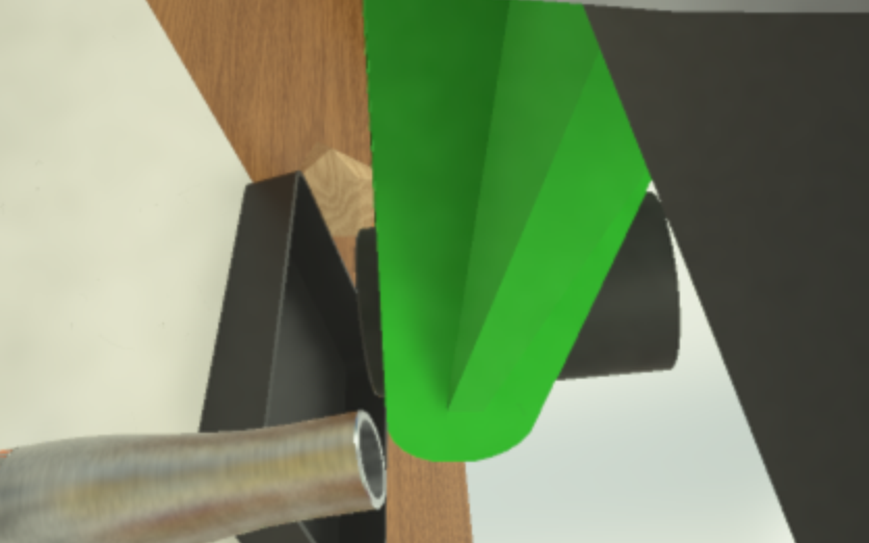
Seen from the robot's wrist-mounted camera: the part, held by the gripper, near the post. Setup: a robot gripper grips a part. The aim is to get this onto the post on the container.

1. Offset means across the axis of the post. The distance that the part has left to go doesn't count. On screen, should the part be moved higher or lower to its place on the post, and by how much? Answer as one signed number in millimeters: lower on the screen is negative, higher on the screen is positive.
-14.7 mm
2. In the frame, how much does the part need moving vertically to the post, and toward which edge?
14.7 mm, toward the bottom edge
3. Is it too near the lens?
Yes
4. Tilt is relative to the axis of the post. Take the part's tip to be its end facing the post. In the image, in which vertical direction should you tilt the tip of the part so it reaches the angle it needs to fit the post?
Down
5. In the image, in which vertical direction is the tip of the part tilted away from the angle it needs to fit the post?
Up
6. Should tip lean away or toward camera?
away
